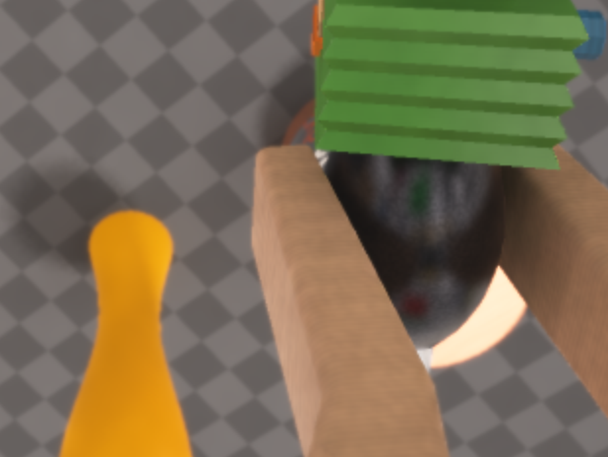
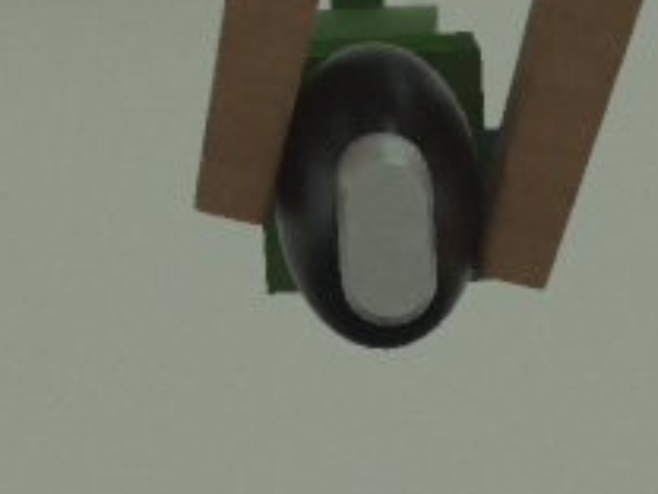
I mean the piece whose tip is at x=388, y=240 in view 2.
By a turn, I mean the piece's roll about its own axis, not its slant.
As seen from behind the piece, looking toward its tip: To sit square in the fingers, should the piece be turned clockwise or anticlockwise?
anticlockwise
